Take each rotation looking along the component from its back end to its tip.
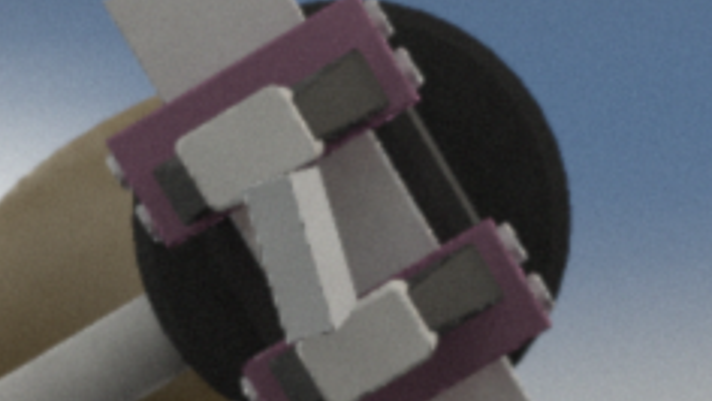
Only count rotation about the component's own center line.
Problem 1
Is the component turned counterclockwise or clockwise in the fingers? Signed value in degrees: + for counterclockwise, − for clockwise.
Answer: 15
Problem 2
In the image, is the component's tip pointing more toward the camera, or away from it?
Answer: Toward
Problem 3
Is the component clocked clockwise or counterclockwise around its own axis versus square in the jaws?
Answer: Counterclockwise
